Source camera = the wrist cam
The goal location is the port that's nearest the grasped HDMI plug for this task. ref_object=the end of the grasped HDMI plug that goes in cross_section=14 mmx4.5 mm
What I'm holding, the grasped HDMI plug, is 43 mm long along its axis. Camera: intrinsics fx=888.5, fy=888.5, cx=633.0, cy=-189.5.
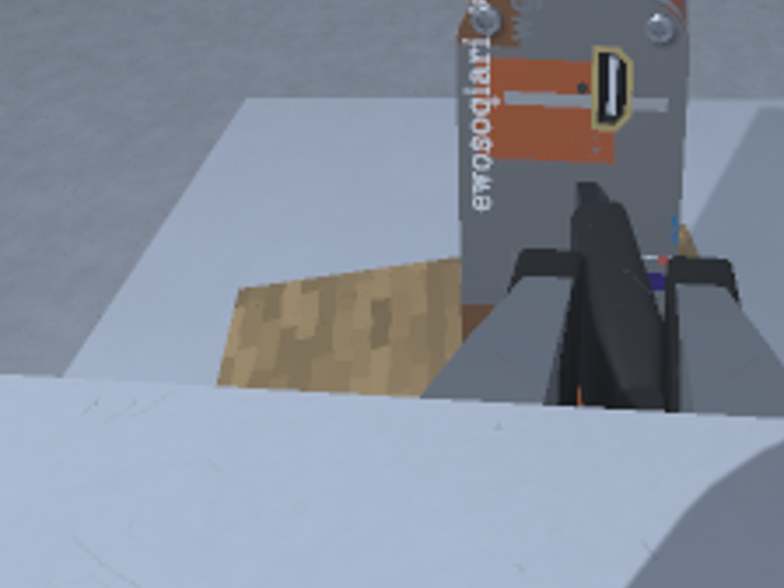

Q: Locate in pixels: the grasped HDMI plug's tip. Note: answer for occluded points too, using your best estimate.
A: [590, 229]

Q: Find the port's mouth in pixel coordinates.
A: [612, 89]

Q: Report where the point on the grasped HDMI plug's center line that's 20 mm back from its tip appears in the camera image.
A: [608, 306]

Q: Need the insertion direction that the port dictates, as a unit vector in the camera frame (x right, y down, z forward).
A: [0.03, -0.25, 0.97]

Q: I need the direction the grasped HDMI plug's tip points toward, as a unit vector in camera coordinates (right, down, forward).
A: [-0.15, 0.01, 0.99]

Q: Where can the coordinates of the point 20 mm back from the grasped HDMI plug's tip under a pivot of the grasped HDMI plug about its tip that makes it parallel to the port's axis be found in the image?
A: [578, 347]

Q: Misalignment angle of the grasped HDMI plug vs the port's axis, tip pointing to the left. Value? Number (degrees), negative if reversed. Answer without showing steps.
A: +9

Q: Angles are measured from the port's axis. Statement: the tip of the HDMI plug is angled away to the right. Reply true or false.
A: false

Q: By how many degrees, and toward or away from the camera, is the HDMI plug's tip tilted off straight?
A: 16 degrees, away from the camera.

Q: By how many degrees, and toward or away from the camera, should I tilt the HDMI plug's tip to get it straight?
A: 16 degrees, toward the camera.
